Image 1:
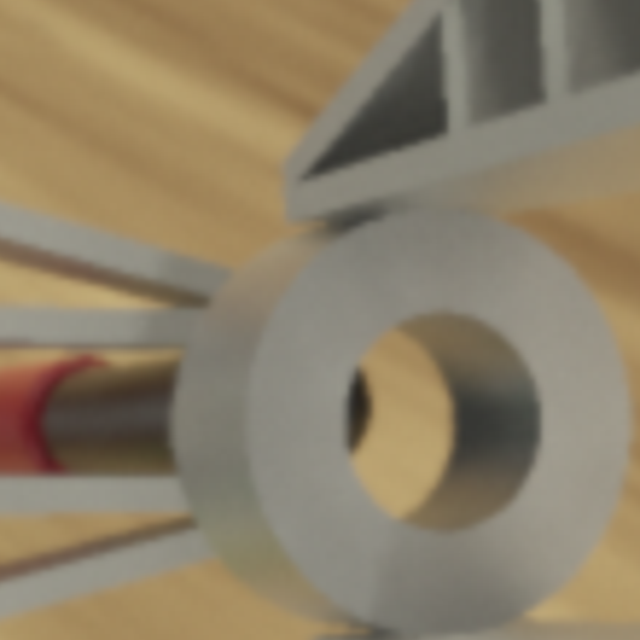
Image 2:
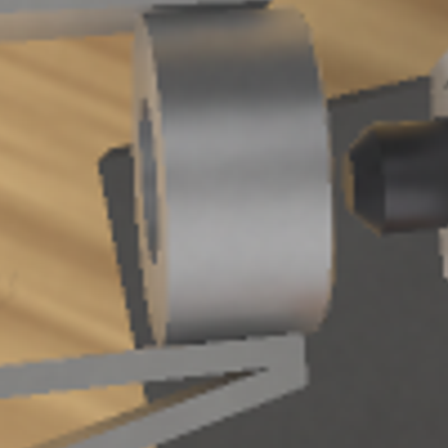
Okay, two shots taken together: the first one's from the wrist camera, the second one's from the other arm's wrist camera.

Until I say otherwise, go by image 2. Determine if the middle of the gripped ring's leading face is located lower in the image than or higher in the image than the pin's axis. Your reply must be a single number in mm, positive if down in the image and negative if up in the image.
-1

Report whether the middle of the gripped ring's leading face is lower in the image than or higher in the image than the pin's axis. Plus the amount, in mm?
higher, 1 mm
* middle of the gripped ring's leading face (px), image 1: [360, 424]
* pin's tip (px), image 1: [323, 404]
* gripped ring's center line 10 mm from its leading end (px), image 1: [443, 421]
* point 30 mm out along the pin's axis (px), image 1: [596, 382]
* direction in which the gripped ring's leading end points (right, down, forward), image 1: [-0.47, 0.05, 0.88]
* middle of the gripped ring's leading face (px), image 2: [306, 168]
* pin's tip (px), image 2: [348, 182]
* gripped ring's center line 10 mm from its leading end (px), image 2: [152, 179]
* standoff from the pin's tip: 3 mm
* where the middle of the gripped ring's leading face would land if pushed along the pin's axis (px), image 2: [344, 165]
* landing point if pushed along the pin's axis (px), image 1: [340, 425]

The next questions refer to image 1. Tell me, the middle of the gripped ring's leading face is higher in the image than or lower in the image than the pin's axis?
lower

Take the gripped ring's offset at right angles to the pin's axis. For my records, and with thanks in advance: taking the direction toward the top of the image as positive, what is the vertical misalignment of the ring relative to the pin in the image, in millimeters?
-1 mm
